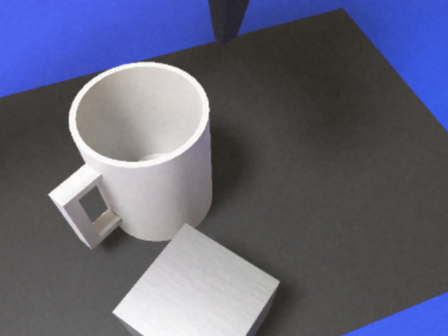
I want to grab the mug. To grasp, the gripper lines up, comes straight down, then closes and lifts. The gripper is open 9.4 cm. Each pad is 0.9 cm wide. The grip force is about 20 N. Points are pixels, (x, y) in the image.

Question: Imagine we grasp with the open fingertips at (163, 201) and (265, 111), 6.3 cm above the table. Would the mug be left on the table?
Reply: Yes.
